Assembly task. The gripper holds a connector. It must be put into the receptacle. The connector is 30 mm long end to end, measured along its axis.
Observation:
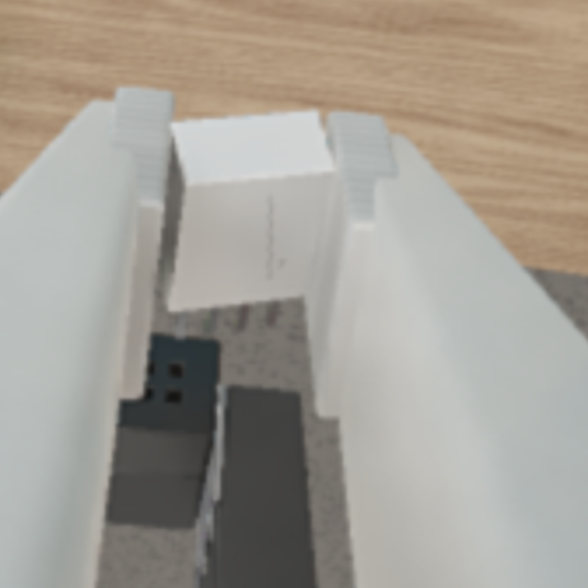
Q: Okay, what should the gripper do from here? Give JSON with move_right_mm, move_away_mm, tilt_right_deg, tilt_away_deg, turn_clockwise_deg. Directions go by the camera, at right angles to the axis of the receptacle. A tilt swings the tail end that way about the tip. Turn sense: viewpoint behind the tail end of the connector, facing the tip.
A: {"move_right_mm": -9.3, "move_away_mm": -3.6, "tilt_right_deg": 0, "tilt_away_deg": 0, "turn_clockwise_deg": 15}
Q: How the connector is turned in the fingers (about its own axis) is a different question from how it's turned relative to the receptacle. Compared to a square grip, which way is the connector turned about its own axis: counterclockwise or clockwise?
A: Counterclockwise
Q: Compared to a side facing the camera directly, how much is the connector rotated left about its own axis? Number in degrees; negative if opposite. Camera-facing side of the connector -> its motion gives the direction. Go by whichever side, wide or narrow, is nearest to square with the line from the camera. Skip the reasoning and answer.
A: -21
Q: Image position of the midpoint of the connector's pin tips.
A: (221, 315)
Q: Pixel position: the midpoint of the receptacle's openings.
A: (131, 378)
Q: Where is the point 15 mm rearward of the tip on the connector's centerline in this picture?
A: (236, 236)
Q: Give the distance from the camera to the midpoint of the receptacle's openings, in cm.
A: 16.1 cm
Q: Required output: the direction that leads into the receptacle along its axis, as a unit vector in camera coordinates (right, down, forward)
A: [-0.14, 0.65, 0.74]
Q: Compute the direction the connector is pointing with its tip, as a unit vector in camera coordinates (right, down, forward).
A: [-0.14, 0.65, 0.74]
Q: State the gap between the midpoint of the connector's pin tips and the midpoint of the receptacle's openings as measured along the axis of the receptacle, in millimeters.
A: 10.1
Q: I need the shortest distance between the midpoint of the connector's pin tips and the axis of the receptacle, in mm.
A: 10.0
